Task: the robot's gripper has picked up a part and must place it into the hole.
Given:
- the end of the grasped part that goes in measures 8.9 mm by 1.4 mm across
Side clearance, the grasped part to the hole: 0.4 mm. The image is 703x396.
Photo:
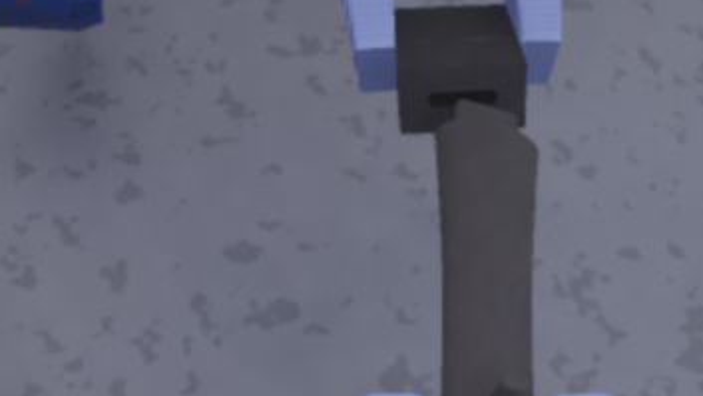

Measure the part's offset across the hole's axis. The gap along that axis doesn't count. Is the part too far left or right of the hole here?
right
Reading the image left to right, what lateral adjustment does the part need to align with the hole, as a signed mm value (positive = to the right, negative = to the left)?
-2.9 mm
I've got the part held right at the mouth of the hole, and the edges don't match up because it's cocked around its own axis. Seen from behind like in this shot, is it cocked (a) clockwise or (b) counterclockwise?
a
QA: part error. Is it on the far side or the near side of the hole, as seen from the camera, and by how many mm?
Far side, 0.6 mm
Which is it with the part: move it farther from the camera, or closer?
Move it closer to the camera, 0.6 mm.
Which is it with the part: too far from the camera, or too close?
Too far from the camera, 0.6 mm.
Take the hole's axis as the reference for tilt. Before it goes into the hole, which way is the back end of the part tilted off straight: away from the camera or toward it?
The back end is tilted 8° away from the camera.
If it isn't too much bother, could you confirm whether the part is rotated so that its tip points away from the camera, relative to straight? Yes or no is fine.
No
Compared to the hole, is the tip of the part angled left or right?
Right.
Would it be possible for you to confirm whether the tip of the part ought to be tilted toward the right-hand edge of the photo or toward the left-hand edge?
It ought to be tilted toward the left-hand edge.
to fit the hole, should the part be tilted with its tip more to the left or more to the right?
left
